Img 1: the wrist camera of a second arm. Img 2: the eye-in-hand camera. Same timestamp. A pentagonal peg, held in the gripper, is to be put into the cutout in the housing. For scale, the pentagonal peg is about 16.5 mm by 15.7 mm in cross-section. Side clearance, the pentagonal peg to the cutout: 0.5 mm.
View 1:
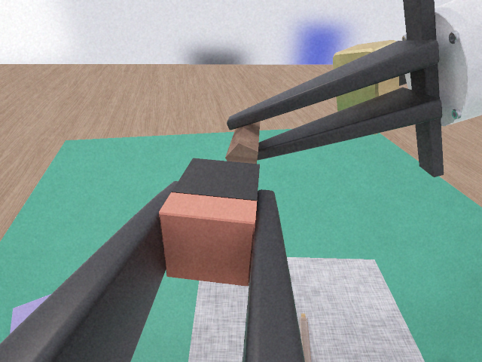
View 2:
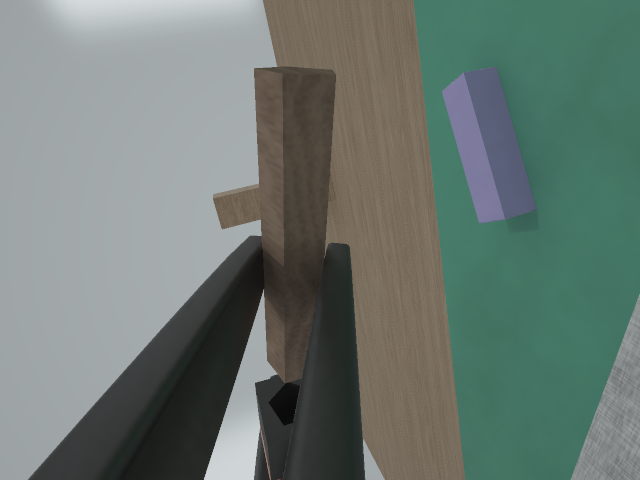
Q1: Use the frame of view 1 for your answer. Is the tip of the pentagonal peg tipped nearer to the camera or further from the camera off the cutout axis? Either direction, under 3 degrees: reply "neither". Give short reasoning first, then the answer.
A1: Tip at (242,159)
50 mm back along its center line: (248,130)
If it were straight, that would be at (249,128)
The difference has a component of 2.4 px further from the camera
At about 1.47 px/mm, that's 2.4 / 1.47 = 1.6 mm
Its tail end leans asin(1.6 / 50) = 2° that way, so its tip points nearer to the camera
Answer: neither
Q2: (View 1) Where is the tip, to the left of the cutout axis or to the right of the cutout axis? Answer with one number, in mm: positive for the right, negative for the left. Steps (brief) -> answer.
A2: Tip at (242,159), cutout at (225,188)
Gap along the axis ≈ 28.4 mm
Pushed straight in, it lands at (236,189)
Its miss has a component of 10.6 px to the right
Scale that way ≈ 2.53 px/mm
Offset = 10.6 / 2.53 = 4.2 mm
Answer: 4.2
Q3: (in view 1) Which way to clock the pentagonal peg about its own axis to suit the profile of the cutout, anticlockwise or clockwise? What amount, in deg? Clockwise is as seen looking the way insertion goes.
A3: Clockwise, 2 degrees
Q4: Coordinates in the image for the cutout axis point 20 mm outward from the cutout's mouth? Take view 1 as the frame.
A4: (231,166)
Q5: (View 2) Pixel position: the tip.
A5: (294,360)
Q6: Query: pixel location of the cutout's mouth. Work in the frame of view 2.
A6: (293,402)
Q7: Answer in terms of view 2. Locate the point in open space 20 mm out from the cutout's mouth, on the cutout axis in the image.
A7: (292,367)
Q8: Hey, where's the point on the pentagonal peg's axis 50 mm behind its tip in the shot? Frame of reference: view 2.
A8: (296,221)
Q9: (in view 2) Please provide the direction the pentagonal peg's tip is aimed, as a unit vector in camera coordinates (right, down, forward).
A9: [-0.05, 0.86, 0.51]
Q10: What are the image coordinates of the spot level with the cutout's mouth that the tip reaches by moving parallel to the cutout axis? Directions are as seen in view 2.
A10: (295,413)
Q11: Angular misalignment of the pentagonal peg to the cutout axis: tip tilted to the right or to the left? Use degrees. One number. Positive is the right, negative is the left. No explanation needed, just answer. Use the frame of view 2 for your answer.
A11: -1
